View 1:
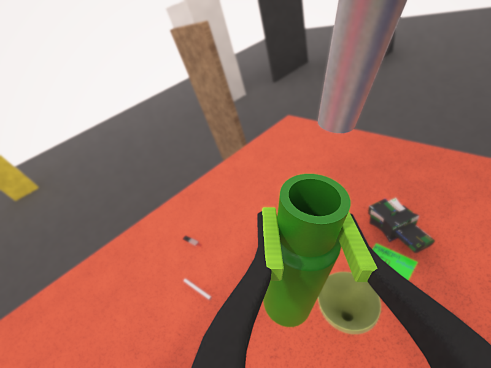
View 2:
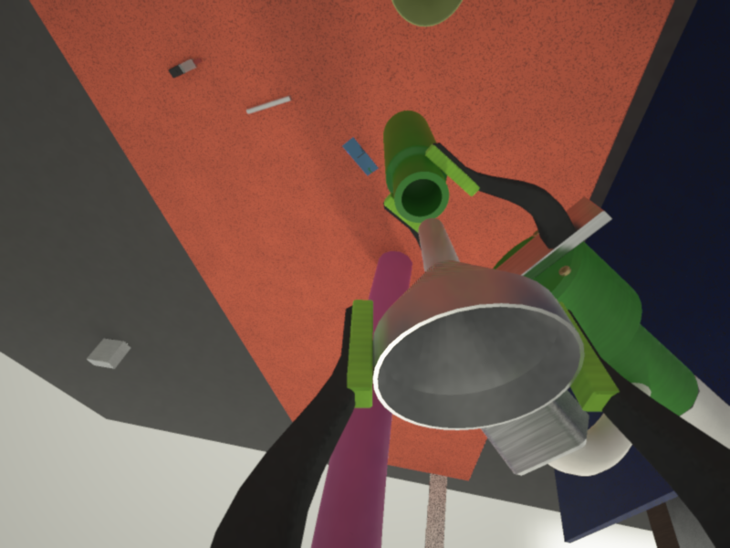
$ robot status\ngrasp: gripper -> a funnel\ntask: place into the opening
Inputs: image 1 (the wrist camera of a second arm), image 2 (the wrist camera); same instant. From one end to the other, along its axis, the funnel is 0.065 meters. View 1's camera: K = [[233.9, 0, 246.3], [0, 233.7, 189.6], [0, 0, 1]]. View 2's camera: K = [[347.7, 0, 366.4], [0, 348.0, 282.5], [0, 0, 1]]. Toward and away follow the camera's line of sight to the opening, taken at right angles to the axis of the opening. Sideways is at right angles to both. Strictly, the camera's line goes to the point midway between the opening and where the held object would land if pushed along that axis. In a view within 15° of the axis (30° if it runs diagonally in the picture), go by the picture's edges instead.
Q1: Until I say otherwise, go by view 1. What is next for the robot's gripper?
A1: Swing the funnel's tail end 2° further from the camera, pivoting on its leading end. Then slide it straight in.
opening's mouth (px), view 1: [314, 196]
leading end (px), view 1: [336, 123]
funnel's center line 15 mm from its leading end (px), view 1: [354, 59]
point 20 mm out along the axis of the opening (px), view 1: [327, 146]
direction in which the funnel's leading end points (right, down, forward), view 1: [0.02, 0.68, 0.73]
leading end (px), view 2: [430, 229]
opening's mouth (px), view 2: [421, 198]
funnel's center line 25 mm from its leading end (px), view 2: [443, 270]
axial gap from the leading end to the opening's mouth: 27.4 mm
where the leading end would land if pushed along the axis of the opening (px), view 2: [422, 197]
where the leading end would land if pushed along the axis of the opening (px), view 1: [316, 196]
